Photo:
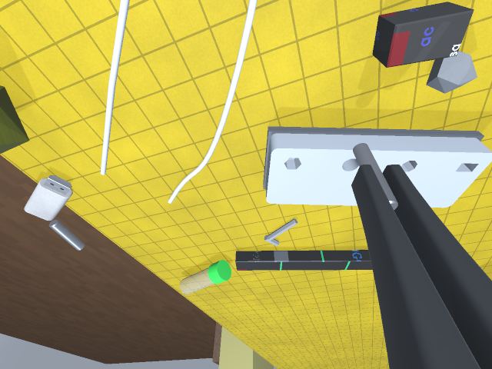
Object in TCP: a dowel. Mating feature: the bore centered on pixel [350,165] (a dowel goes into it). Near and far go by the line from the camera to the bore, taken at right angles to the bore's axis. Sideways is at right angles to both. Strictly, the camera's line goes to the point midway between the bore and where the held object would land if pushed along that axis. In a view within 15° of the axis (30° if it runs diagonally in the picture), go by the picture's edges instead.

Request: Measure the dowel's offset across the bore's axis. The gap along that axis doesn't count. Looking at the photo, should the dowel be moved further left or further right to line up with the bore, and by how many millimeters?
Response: Further left, 7.4 mm
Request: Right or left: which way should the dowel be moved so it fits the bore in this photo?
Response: left
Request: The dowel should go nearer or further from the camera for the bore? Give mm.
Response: Further, 10.0 mm.
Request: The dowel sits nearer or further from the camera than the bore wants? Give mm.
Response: Nearer, 10.0 mm.
